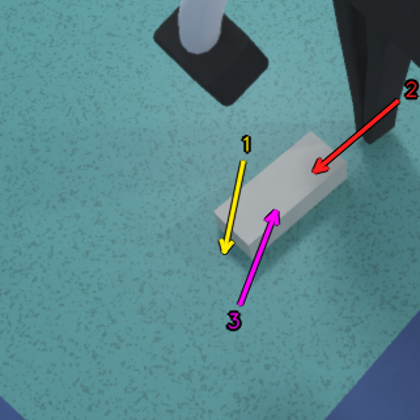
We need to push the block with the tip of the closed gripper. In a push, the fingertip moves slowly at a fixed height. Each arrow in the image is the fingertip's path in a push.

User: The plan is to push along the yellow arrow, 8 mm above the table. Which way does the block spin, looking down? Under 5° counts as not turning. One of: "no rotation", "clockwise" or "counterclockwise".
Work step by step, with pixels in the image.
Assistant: The push goes from [243, 162] to [224, 251].
In the image, it goes mostly down.
The center of mass is at [282, 194].
The push's line passes left of the center of mass.
Pushing down, left of the center of mass, turns it counterclockwise.
Answer: counterclockwise
